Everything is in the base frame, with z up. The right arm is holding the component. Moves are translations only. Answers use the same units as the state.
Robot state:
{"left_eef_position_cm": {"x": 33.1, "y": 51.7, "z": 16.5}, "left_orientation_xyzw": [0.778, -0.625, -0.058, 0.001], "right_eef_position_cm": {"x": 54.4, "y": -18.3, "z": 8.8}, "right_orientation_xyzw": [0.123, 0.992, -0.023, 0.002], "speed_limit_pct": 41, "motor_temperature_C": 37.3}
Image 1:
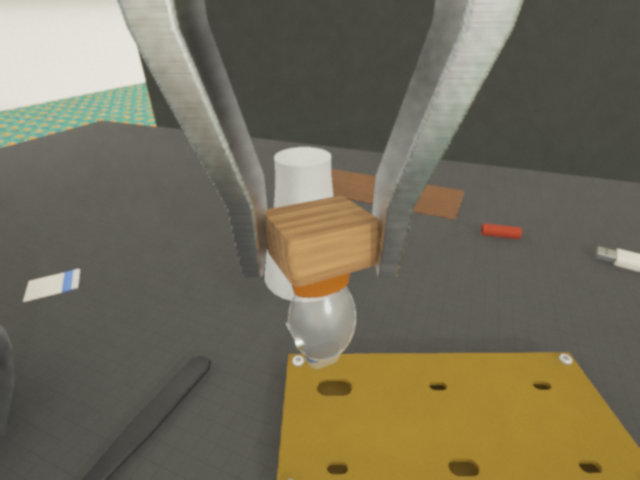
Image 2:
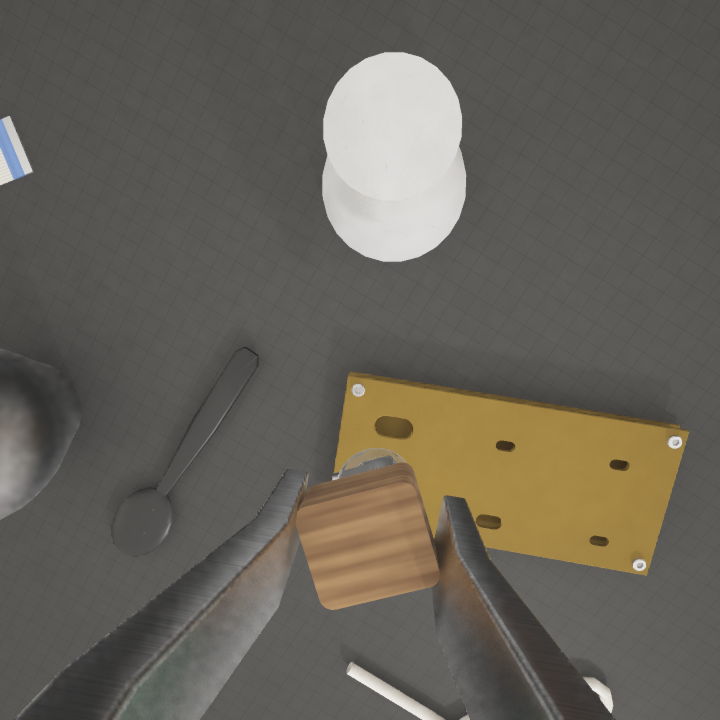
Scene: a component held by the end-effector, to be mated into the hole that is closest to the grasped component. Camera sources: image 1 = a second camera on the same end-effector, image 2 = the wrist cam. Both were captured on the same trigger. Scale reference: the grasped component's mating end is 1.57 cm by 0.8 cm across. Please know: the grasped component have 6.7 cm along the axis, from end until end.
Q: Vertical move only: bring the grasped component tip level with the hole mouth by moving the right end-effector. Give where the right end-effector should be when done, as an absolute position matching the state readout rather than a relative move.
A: {"x": 54.4, "y": -18.3, "z": 6.0}
